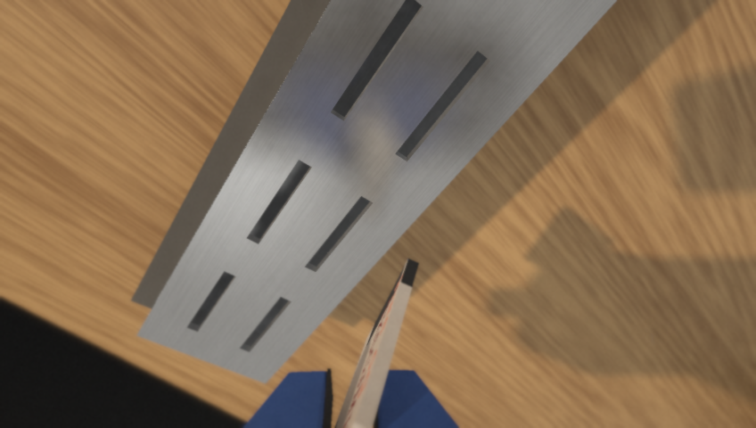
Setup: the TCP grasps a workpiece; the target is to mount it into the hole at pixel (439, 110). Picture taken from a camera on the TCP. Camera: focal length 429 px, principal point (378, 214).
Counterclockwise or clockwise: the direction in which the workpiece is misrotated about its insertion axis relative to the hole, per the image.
counterclockwise

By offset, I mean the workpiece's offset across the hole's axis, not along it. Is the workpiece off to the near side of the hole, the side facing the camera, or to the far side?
far

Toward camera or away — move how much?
28 mm toward the camera.

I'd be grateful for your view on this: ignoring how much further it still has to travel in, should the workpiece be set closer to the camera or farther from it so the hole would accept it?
closer

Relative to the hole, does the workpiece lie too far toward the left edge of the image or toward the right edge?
It lies too far toward the left edge.

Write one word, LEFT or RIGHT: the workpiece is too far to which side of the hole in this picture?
LEFT

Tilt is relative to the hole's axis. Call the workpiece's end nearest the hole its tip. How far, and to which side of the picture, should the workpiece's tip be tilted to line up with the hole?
15° to the left

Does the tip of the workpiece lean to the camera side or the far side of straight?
It leans to the far side, by 5°.

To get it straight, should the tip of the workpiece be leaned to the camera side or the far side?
Lean it 5° to the camera side.

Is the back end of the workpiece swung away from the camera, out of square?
No
